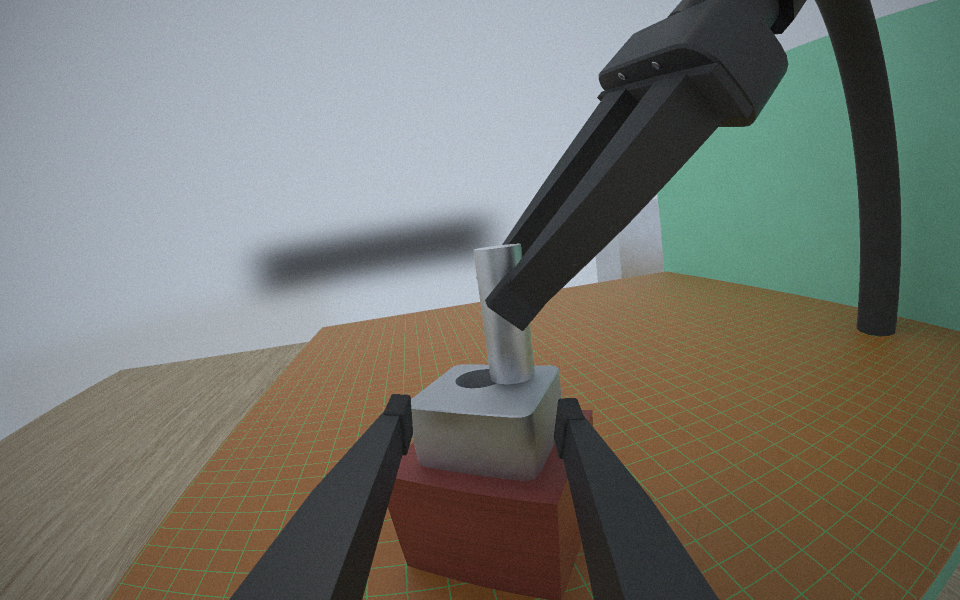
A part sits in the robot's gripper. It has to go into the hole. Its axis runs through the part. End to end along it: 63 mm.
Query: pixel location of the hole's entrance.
(480, 378)
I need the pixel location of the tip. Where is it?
(512, 375)
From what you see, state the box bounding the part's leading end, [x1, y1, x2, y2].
[490, 367, 534, 384]
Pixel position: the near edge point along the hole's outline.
(480, 387)
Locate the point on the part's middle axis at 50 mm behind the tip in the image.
(500, 273)
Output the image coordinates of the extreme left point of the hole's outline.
(455, 381)
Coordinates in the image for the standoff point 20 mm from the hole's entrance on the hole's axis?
(474, 340)
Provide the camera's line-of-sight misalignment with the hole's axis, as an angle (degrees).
69 deg
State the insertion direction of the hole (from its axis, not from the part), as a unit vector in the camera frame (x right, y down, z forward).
[0.13, 0.98, 0.18]
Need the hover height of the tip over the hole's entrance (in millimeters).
1.2 mm
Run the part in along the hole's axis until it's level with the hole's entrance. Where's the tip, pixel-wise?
(512, 377)
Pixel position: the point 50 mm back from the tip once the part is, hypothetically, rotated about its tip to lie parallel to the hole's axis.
(500, 273)
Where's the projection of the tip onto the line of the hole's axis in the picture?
(479, 376)
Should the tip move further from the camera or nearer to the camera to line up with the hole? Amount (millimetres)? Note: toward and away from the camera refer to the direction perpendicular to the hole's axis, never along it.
Further, 5.0 mm
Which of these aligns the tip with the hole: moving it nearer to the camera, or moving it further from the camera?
Further
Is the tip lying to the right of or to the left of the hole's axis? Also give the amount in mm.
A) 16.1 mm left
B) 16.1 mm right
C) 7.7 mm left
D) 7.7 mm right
B
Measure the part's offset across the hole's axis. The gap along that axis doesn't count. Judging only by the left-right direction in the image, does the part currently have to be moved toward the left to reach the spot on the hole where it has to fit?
Yes
